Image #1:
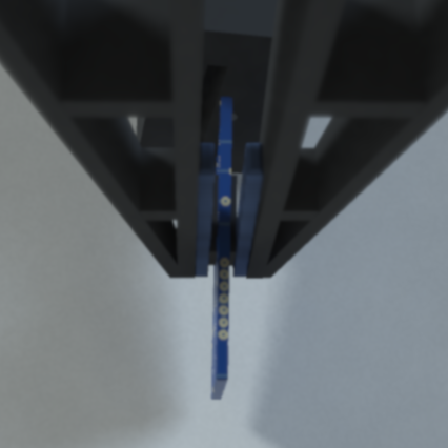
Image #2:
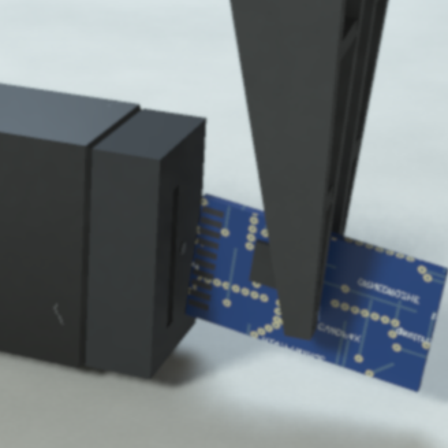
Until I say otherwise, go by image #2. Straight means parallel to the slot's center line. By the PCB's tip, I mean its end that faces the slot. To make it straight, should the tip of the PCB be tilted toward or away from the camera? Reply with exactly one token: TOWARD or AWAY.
AWAY
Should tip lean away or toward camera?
away
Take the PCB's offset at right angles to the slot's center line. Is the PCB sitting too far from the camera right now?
Yes
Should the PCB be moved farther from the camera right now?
No
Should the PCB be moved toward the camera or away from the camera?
toward the camera
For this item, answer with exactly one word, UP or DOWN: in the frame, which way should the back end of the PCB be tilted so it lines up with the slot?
UP
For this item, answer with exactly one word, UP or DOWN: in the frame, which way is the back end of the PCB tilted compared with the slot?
DOWN
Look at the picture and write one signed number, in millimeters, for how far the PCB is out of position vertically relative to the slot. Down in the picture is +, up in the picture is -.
-1.1 mm
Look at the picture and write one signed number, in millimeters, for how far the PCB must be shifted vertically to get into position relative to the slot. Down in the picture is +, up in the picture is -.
+1.1 mm
